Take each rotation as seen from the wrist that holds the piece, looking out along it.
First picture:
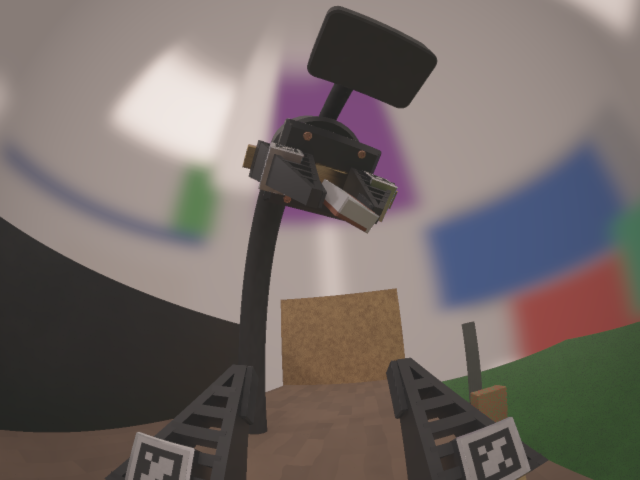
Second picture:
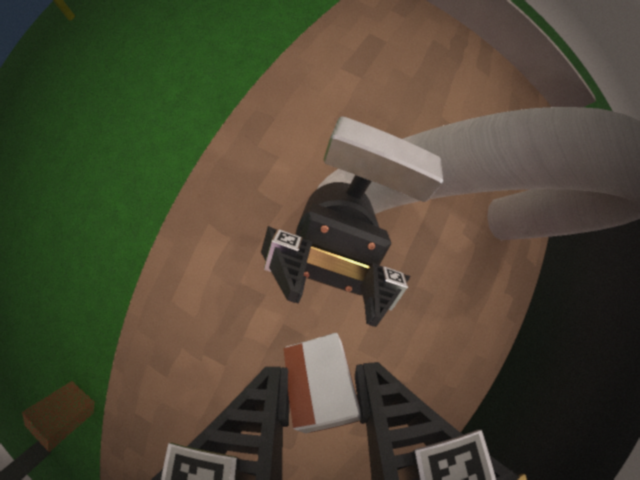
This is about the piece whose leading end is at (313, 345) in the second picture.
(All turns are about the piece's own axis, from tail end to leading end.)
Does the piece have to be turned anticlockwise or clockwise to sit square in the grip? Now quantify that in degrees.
15° clockwise
